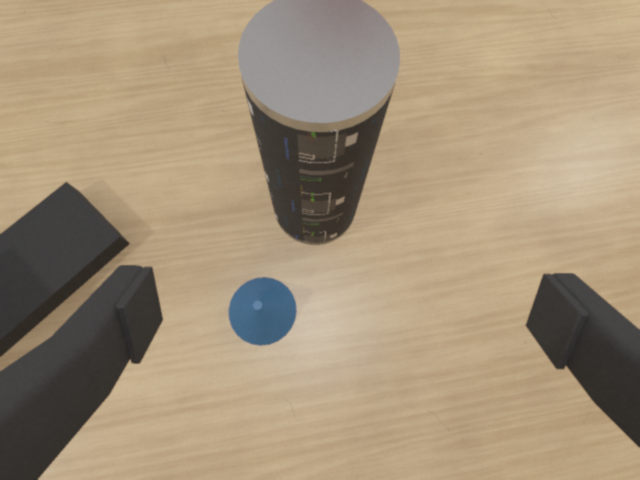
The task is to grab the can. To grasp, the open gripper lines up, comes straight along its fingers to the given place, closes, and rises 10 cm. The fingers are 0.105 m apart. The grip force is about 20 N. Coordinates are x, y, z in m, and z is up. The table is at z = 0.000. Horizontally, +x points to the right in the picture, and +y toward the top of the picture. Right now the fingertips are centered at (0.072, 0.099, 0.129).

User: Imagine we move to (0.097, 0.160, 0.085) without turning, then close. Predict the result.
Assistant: A finger hits the can on the way in.

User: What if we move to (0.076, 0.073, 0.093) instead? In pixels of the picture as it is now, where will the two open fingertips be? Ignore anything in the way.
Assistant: (198, 385) and (499, 389)

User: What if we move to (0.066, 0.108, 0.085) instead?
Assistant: (186, 288) and (454, 292)
